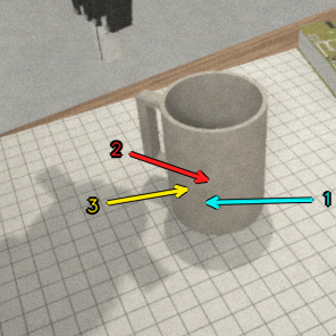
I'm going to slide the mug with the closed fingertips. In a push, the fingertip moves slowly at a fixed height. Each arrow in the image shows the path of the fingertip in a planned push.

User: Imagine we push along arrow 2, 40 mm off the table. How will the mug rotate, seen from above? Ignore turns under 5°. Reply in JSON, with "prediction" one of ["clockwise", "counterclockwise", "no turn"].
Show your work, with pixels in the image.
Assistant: The push goes from (131, 154) to (206, 179).
In the image, it goes mostly right.
The center of mass is at (208, 157).
The push's line passes below the center of mass.
Pushing right, below the center of mass, turns it counterclockwise.
Answer: {"prediction": "counterclockwise"}
